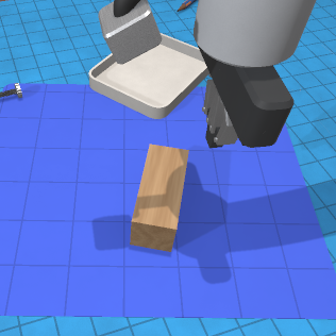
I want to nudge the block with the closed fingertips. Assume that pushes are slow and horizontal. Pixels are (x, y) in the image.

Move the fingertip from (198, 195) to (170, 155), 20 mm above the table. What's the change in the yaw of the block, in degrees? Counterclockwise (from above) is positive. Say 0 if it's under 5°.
20
